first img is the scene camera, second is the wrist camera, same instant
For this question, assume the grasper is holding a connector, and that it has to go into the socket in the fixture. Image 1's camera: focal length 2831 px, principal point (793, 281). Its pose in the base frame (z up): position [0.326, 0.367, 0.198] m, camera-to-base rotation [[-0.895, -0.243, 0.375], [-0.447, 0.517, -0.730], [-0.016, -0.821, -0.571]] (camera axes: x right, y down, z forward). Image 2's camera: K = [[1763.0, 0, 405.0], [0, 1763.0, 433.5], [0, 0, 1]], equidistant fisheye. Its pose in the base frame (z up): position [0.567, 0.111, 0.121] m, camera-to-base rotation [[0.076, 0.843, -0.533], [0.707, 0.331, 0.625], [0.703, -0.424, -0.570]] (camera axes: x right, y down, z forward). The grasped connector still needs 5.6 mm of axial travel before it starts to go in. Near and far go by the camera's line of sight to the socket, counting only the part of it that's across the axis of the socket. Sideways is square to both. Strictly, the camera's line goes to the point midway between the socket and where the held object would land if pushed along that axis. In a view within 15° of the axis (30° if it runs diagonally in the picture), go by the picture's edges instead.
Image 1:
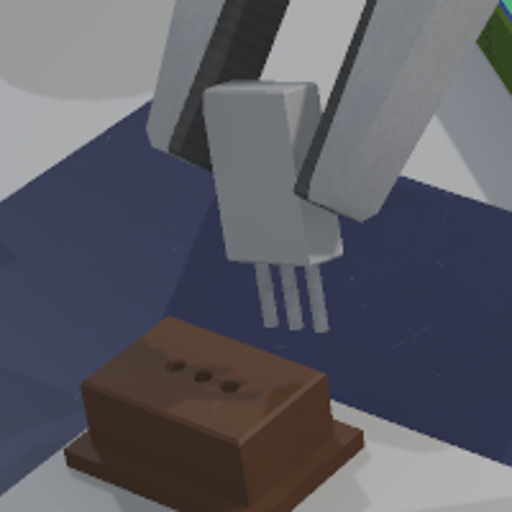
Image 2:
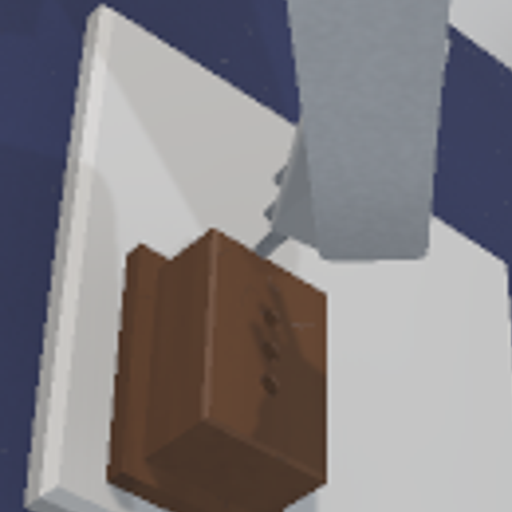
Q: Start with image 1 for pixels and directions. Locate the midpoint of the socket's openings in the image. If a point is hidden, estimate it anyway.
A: (202, 375)
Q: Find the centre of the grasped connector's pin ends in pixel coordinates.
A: (296, 328)
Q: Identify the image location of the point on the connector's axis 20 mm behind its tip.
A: (264, 128)
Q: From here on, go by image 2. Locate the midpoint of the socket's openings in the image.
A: (271, 350)
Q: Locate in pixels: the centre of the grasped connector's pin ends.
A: (271, 214)
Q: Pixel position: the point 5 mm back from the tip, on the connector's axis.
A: (297, 191)
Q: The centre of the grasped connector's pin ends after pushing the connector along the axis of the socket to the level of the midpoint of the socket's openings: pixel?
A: (228, 247)
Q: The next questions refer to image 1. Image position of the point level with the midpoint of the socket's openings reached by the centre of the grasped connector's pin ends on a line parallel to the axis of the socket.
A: (303, 374)
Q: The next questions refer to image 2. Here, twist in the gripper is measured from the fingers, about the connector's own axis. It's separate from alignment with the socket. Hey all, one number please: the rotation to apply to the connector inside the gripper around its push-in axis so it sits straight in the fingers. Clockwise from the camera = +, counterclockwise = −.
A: -6°
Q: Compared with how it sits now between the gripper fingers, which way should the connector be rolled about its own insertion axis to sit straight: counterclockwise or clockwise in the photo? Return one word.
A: counterclockwise
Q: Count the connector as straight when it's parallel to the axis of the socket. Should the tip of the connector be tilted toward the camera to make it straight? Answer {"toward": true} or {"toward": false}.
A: {"toward": true}
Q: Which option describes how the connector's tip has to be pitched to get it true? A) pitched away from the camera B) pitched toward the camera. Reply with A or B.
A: B
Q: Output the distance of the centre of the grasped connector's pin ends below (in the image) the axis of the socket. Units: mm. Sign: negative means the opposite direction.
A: -9.2
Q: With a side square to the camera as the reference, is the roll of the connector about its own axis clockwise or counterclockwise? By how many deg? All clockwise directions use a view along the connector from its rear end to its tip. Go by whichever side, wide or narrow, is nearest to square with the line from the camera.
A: Counterclockwise, 27°
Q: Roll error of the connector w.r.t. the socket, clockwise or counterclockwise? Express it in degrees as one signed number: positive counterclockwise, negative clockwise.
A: -4
